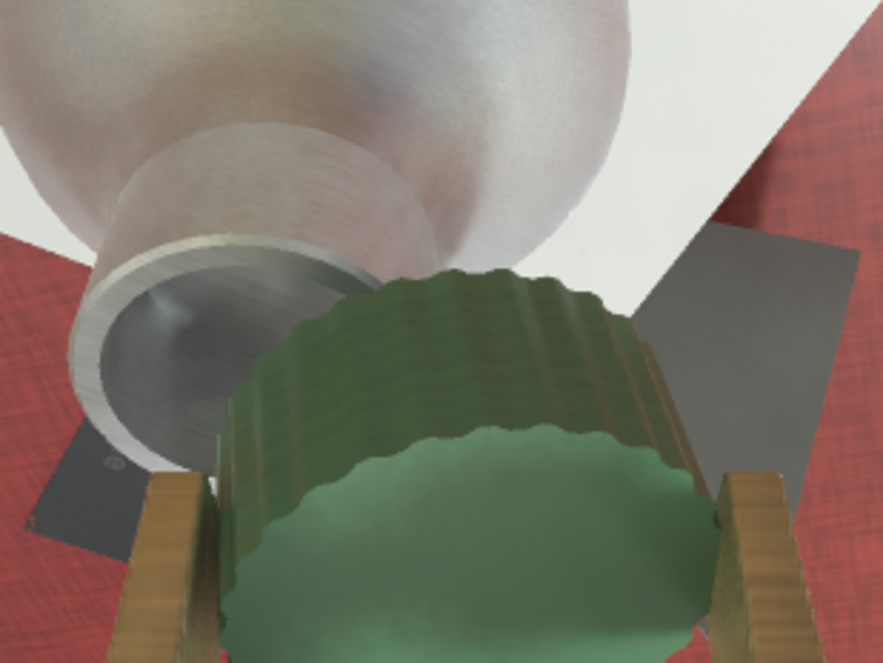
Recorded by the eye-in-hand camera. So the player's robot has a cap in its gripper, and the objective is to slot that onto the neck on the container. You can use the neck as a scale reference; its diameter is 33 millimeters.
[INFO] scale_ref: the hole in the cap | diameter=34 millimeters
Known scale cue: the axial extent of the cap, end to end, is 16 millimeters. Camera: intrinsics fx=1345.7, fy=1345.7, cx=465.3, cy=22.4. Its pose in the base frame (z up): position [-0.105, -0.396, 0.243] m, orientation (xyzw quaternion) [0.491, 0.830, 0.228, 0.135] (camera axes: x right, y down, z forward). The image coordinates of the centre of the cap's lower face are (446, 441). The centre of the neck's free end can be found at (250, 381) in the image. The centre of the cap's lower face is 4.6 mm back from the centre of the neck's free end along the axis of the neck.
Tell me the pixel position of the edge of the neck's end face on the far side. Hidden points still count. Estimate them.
(245, 499)
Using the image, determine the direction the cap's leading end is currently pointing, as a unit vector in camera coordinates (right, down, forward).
[-0.17, -0.52, 0.84]
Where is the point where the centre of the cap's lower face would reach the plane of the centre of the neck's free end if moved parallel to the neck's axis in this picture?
(446, 401)
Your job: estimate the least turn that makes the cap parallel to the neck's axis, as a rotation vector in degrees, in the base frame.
[9, 4, 0]
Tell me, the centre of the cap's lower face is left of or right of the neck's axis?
Right
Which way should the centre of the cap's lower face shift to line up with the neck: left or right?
Left
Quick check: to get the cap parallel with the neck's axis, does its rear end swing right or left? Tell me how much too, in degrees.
Left, 9.6 degrees
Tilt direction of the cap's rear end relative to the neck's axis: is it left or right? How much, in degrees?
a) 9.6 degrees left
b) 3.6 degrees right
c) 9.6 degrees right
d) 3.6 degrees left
c
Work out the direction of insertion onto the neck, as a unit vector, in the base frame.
[0.00, 0.00, -1.00]
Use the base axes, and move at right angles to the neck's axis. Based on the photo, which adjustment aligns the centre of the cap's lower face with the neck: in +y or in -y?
-y
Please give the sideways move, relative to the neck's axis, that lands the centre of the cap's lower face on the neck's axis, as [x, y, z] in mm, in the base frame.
[6.2, -16.7, 0.0]
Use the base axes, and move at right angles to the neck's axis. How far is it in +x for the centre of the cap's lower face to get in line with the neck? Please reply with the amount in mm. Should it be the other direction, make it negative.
6.2
